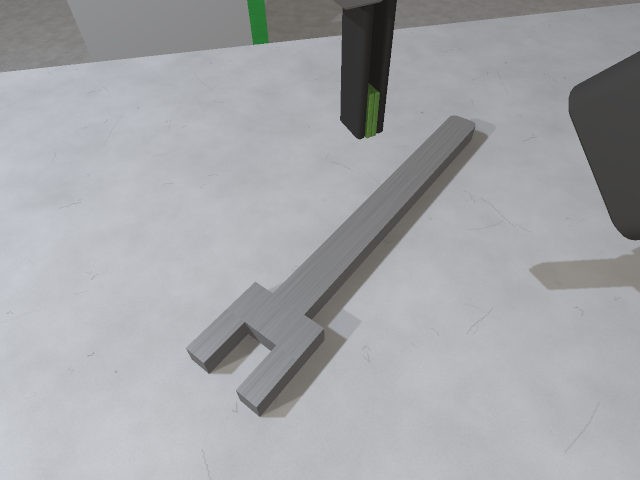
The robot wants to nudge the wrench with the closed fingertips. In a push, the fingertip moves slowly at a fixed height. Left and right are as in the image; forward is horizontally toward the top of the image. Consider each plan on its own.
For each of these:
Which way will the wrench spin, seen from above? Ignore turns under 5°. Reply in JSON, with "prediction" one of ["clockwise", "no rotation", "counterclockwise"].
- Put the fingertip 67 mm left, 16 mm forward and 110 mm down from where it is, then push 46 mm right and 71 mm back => {"prediction": "counterclockwise"}
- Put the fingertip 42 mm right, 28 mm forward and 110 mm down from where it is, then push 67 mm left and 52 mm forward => {"prediction": "counterclockwise"}
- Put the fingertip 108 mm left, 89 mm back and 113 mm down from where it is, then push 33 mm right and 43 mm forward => {"prediction": "no rotation"}
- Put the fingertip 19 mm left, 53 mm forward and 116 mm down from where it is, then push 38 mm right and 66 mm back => {"prediction": "counterclockwise"}
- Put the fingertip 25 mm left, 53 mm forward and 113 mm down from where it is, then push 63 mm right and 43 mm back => {"prediction": "counterclockwise"}
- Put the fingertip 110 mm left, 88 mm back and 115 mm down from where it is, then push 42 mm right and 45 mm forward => {"prediction": "no rotation"}
